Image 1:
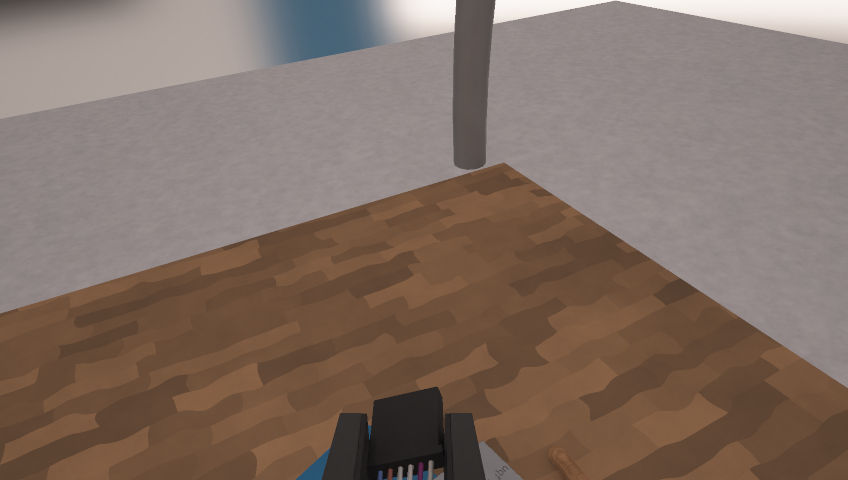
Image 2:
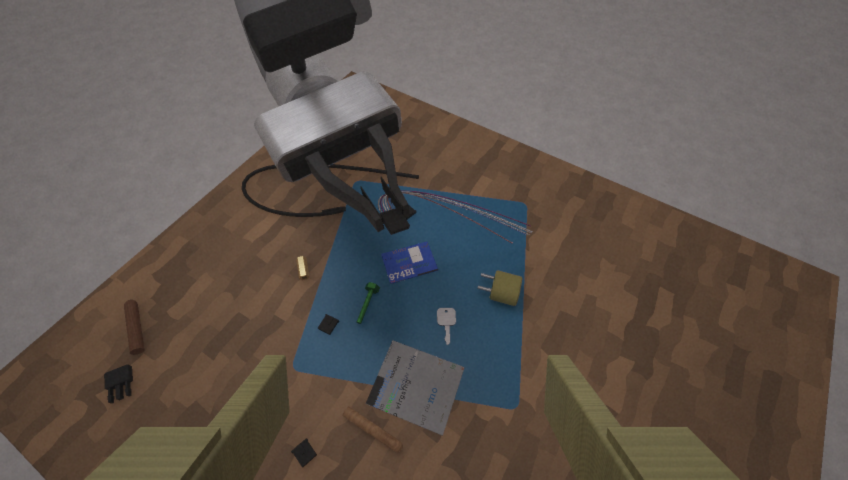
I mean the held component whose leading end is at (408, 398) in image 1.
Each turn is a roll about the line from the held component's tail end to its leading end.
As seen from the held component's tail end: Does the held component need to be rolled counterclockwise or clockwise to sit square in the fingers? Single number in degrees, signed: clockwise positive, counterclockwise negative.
18

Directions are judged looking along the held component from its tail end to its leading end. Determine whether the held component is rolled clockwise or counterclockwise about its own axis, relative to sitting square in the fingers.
counterclockwise
